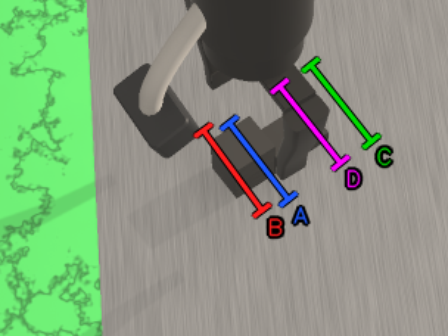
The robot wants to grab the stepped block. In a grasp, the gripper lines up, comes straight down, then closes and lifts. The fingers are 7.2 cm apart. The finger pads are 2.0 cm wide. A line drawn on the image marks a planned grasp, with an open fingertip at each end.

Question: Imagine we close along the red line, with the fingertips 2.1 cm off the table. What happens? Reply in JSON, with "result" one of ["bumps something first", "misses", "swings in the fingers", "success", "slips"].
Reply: {"result": "success"}
